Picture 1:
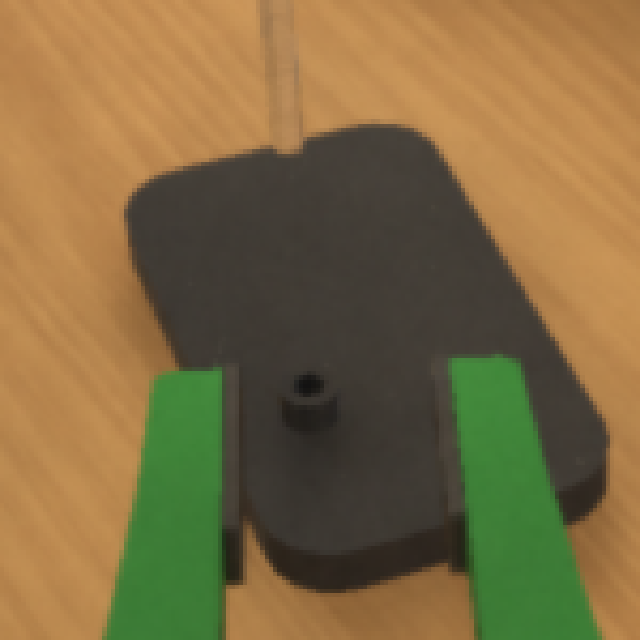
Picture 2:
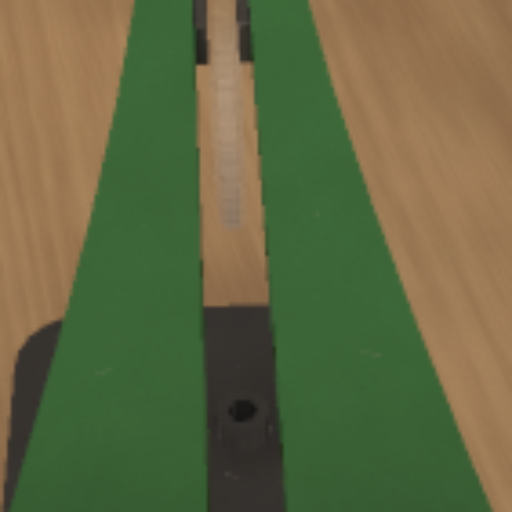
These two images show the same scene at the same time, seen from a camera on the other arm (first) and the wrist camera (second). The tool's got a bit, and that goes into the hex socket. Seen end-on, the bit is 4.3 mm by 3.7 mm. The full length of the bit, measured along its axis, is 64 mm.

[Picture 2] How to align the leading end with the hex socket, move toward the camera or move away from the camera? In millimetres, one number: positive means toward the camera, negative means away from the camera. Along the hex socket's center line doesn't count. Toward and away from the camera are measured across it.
0
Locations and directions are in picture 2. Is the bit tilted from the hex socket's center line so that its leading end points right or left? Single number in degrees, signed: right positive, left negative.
0
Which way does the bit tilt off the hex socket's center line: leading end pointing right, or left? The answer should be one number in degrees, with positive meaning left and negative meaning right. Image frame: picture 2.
0
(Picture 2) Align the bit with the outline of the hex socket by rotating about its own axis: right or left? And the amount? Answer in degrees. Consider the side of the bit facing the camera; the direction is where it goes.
Unclear from this view: probably between 12 deg left and 27 deg right. I'd look again from closer, or from another side.
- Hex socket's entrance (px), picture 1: (308, 385)
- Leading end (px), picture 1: (288, 145)
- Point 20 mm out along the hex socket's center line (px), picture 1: (299, 275)
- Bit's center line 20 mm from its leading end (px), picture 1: (276, 11)
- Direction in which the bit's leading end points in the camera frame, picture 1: [-0.01, 0.68, 0.73]
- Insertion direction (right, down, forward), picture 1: [-0.01, 0.68, 0.73]
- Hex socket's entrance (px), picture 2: (242, 410)
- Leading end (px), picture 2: (232, 220)
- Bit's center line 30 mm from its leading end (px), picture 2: (224, 58)
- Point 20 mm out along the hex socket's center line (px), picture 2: (238, 324)
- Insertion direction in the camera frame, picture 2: [-0.01, 0.79, 0.62]
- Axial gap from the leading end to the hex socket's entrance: 42 mm
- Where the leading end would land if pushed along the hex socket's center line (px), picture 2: (242, 409)
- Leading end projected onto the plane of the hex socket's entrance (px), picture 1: (309, 386)
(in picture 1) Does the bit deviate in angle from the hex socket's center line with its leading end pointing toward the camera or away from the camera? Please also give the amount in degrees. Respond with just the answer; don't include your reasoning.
0 deg
